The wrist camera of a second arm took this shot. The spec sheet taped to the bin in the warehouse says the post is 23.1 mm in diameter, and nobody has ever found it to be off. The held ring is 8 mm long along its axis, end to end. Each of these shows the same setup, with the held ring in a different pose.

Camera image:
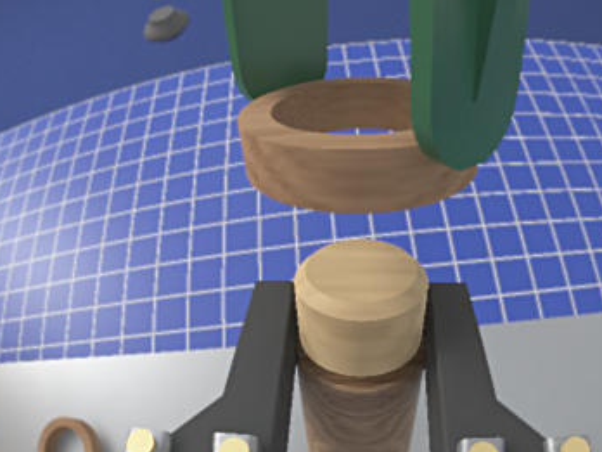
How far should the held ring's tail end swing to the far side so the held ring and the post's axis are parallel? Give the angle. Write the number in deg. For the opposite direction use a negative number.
3
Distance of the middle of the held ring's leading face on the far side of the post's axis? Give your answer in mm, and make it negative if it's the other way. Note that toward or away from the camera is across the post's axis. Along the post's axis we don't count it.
0
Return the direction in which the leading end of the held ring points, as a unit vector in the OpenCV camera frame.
[0.05, 0.72, 0.69]

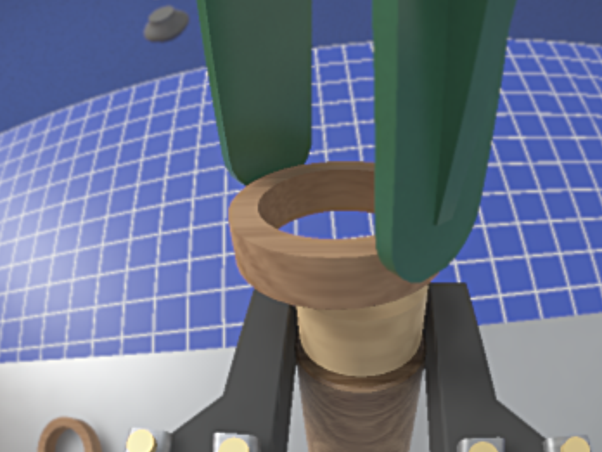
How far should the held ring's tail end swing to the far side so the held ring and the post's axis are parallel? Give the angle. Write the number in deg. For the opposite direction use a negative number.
-1
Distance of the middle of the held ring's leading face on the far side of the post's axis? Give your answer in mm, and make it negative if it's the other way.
-1
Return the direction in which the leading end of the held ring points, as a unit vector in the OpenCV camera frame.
[0.03, 0.77, 0.64]

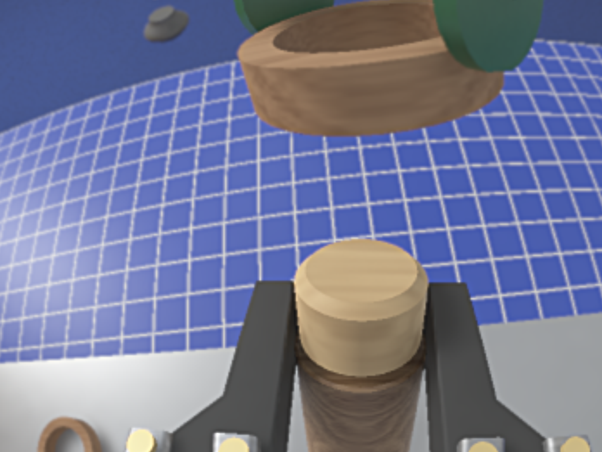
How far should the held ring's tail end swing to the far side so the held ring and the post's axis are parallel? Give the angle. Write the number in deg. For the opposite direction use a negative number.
10
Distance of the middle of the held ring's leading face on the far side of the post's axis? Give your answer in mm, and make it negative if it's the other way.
-1
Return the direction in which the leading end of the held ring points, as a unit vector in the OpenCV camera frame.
[0.17, 0.63, 0.76]

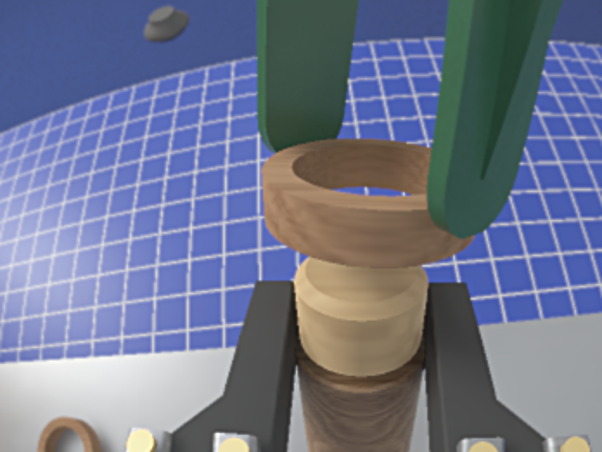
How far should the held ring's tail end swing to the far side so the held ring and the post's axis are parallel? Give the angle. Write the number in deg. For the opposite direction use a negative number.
-3
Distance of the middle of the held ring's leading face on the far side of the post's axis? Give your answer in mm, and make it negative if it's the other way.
1
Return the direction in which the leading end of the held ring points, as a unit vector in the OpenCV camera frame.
[-0.02, 0.80, 0.60]

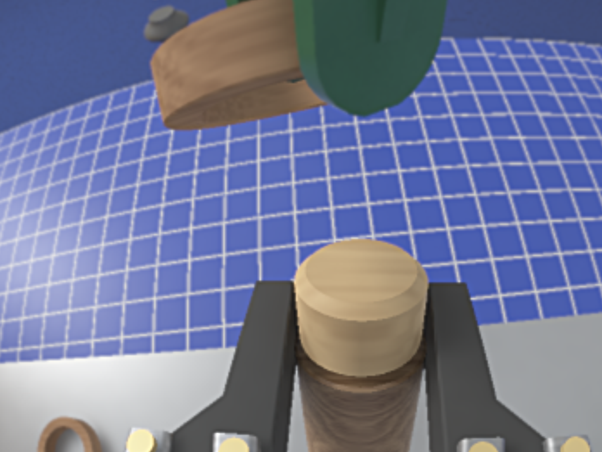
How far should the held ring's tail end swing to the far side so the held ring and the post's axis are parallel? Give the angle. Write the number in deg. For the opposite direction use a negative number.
-20
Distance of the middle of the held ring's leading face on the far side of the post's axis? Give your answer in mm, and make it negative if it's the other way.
-4
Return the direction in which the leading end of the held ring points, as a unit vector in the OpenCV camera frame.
[0.20, 0.92, 0.34]

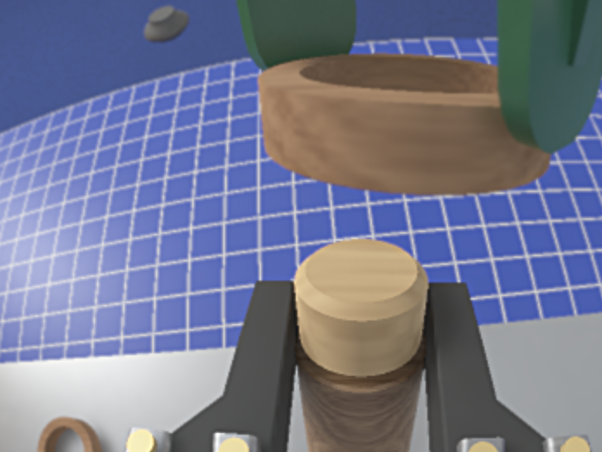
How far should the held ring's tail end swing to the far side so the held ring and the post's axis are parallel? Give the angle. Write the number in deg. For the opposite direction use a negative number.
0
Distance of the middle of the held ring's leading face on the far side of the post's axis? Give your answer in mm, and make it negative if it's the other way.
-11
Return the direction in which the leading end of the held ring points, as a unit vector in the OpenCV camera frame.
[0.03, 0.76, 0.65]

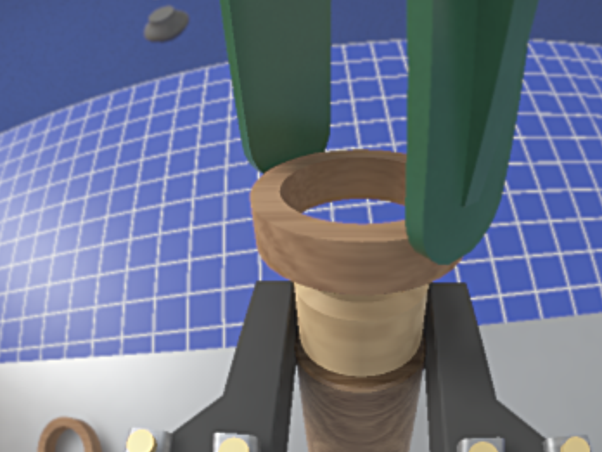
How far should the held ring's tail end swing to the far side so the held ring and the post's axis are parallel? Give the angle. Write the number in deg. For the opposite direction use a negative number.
0
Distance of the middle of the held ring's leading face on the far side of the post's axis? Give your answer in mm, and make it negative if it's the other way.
0
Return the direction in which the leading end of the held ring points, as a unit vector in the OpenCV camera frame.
[0.03, 0.76, 0.65]

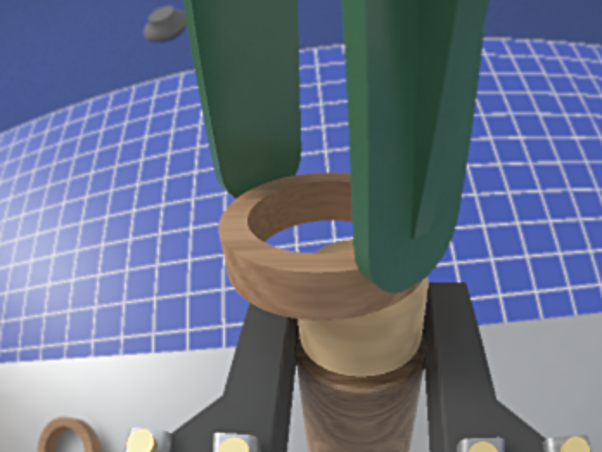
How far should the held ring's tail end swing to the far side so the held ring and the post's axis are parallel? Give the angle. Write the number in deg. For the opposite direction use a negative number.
0
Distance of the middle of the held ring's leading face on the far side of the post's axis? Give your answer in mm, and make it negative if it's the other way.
1
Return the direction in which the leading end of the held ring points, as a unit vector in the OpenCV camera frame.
[0.03, 0.76, 0.65]
